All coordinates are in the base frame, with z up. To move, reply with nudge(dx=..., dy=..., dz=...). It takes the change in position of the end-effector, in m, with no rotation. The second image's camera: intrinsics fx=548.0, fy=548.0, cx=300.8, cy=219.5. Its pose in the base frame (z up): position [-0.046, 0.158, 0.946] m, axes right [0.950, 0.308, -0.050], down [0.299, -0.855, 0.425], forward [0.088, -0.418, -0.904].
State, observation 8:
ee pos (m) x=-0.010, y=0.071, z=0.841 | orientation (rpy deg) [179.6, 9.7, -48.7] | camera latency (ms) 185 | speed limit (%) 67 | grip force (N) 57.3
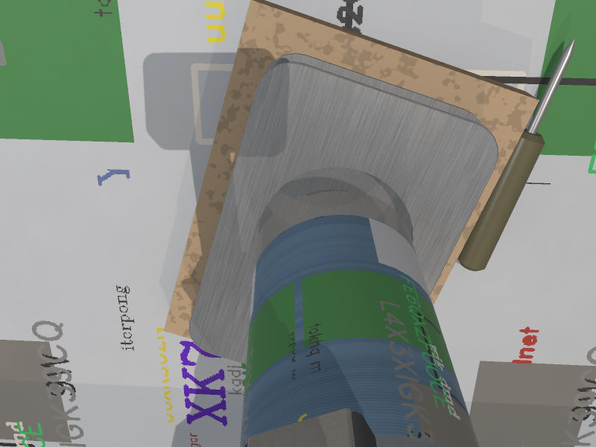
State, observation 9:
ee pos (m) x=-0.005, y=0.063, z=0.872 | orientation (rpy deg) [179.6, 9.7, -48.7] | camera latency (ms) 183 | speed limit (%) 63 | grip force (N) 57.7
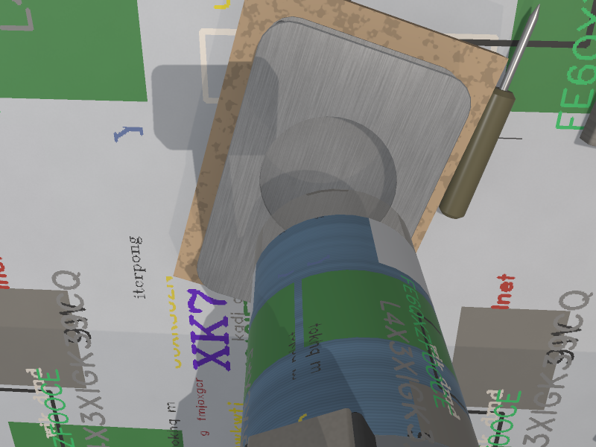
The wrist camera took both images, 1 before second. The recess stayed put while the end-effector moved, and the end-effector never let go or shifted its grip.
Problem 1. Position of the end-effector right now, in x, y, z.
x=-0.005, y=0.063, z=0.872
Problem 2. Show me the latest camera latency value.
183 ms
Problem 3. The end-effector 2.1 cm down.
nudge(dx=0.000, dy=0.000, dz=-0.021)
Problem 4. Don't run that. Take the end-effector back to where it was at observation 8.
nudge(dx=-0.005, dy=0.008, dz=-0.031)
